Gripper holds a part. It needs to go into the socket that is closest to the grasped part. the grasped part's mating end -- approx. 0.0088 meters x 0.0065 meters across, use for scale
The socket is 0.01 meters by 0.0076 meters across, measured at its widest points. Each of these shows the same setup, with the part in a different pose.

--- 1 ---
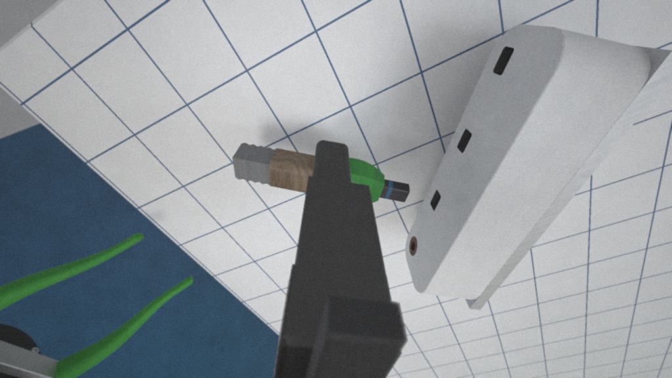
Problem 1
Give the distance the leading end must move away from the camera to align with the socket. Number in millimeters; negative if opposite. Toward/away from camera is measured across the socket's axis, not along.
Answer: -1.8

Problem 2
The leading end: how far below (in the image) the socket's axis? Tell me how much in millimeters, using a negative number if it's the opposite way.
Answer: -1.3

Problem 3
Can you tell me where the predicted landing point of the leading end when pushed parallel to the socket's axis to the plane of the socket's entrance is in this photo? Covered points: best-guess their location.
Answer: (434, 197)

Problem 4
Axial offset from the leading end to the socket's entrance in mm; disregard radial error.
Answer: 15.4 mm

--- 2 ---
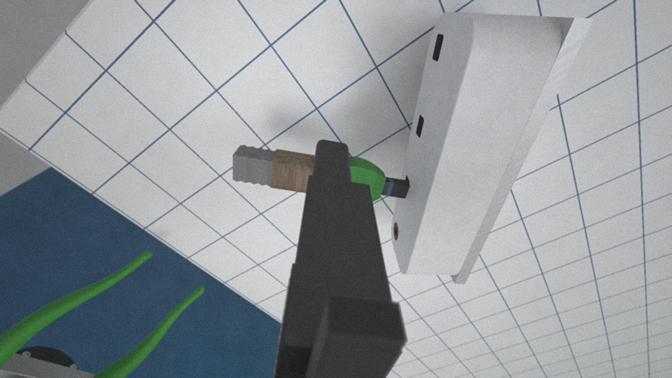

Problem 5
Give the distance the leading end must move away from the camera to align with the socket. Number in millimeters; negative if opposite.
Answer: 3.6

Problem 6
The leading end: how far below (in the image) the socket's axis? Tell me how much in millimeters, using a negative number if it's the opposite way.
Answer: 2.3

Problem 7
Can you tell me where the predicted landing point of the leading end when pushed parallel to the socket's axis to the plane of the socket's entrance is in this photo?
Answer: (408, 189)

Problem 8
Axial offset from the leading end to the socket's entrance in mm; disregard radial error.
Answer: 1.1 mm

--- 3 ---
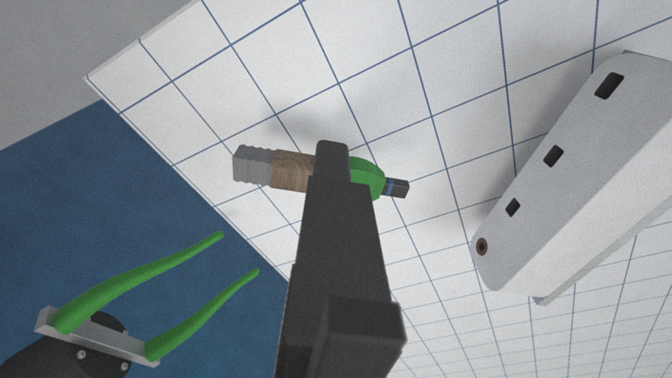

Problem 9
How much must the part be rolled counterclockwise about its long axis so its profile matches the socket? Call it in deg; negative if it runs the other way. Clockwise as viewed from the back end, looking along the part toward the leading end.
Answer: 0.0

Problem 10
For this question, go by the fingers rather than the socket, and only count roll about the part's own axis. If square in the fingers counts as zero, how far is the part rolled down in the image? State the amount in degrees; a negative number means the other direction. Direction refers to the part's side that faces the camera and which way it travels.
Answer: 4.3

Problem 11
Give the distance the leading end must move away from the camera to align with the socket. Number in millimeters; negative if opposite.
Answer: -0.1

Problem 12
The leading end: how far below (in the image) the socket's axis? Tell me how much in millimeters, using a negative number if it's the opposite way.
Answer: -0.5

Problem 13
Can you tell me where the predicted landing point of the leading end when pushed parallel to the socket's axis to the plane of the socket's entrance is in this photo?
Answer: (512, 206)

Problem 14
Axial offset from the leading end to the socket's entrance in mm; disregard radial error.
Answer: 63.6 mm

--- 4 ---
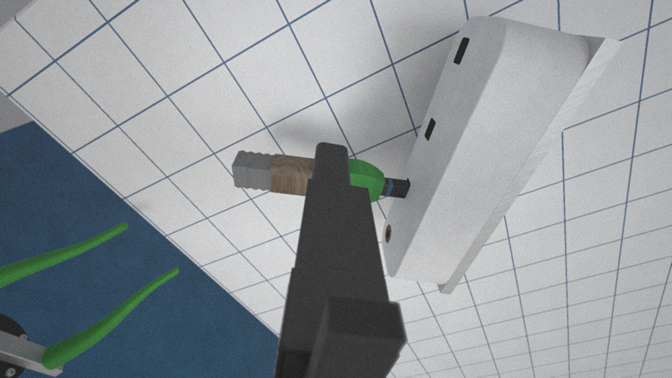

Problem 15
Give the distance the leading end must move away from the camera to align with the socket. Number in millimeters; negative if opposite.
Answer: 1.4

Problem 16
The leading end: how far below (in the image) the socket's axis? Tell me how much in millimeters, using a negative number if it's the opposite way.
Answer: 0.8

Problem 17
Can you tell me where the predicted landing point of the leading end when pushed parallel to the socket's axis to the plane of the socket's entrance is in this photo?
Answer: (407, 189)

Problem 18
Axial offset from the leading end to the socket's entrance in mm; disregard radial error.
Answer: 0.3 mm

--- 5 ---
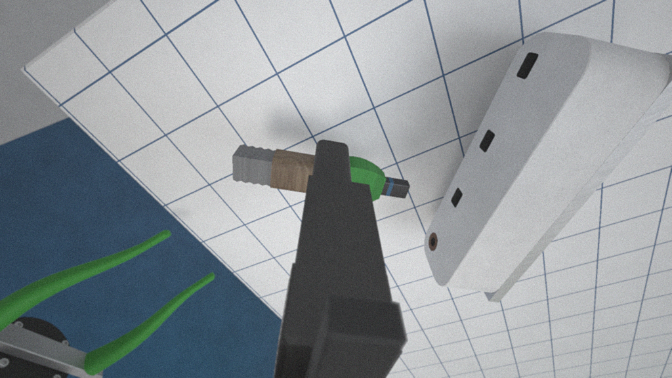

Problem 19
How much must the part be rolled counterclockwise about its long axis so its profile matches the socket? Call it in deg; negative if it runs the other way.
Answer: 0.0

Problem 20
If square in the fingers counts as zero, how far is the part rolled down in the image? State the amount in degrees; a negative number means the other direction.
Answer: 0.0

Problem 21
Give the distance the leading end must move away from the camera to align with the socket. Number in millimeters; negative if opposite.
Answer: 0.0

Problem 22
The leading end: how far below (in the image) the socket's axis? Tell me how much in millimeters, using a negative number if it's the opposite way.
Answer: 0.0

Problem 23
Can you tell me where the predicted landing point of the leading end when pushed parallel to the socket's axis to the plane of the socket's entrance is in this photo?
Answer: (456, 197)

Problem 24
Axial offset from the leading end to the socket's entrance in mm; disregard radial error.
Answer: 29.4 mm

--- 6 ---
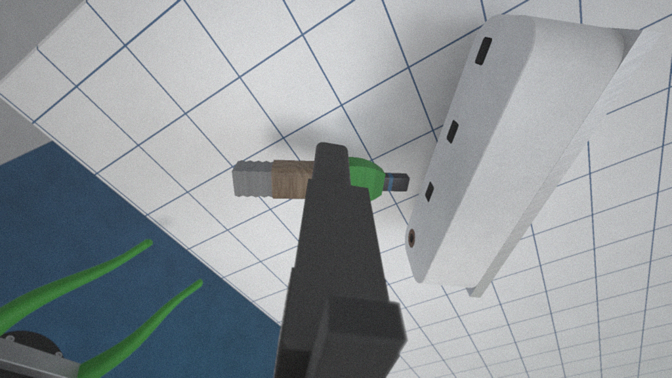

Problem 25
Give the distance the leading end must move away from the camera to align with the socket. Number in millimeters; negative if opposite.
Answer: -3.4

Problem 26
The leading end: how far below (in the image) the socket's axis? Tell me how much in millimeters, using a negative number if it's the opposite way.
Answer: -3.8

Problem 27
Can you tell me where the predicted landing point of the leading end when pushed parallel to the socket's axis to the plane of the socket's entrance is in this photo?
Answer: (427, 184)

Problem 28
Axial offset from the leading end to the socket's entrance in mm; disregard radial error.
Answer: 11.9 mm

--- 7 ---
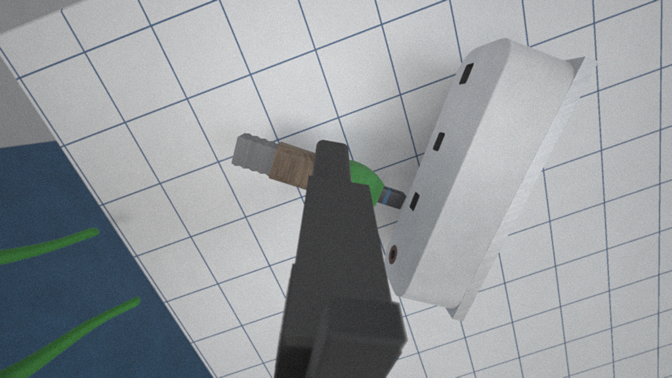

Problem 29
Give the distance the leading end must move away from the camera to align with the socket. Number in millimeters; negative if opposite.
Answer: 0.2

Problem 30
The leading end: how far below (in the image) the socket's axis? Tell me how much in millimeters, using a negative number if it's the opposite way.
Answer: 1.6

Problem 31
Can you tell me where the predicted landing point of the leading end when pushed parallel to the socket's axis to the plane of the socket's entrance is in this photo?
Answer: (413, 204)

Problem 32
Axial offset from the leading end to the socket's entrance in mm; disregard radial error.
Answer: 7.3 mm

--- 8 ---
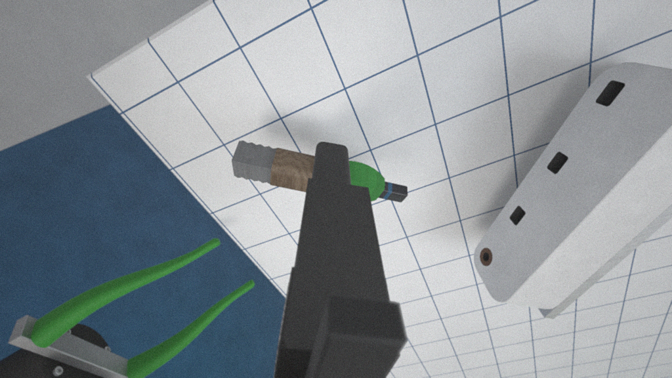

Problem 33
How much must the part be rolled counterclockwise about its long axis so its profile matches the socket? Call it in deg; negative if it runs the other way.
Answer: 25.1

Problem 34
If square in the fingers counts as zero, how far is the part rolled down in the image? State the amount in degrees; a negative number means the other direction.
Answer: 25.1

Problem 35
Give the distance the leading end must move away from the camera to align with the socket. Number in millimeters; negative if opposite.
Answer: -3.9

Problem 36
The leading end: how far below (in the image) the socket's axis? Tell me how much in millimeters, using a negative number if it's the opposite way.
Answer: 0.0

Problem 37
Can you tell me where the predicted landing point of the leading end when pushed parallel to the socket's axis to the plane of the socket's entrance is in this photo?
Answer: (512, 214)

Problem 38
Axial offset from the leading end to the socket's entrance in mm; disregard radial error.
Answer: 66.5 mm
